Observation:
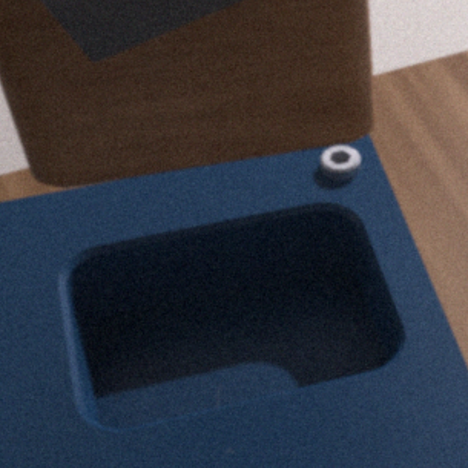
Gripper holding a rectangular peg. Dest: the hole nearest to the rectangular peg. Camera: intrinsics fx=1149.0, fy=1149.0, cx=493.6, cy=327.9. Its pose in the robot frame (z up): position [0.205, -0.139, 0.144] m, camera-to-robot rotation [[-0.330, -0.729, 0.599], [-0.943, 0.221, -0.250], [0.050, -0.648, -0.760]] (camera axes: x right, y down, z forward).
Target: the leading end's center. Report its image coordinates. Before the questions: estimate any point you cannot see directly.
(198, 97)

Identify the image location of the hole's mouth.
(230, 306)

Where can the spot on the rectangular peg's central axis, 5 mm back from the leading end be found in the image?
(191, 57)

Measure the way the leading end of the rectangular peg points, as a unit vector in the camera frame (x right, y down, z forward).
[-0.03, 0.67, 0.74]

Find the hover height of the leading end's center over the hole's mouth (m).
0.0282

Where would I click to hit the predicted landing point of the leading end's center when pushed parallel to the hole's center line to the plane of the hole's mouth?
(232, 280)

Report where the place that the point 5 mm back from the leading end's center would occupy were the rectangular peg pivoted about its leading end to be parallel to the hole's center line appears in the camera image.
(191, 58)

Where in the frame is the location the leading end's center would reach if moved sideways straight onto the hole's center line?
(195, 124)

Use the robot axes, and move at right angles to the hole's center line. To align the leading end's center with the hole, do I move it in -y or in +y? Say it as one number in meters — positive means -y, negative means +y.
-0.0011

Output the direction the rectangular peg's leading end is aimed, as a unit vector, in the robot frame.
[-0.04, -0.01, -1.00]

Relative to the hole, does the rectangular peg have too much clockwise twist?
Yes.

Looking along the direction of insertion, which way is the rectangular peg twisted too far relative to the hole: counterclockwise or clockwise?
clockwise

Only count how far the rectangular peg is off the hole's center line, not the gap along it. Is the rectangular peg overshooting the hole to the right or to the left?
right

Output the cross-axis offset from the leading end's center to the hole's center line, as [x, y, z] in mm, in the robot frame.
[-4.2, 1.1, 0.0]

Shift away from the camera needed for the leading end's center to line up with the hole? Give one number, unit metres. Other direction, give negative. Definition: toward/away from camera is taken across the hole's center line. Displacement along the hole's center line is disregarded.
-0.0042

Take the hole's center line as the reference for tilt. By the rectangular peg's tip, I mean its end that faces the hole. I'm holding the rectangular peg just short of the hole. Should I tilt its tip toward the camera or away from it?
Away from the camera.

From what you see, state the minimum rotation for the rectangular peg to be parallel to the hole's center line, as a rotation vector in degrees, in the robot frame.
[0, -2, 0]
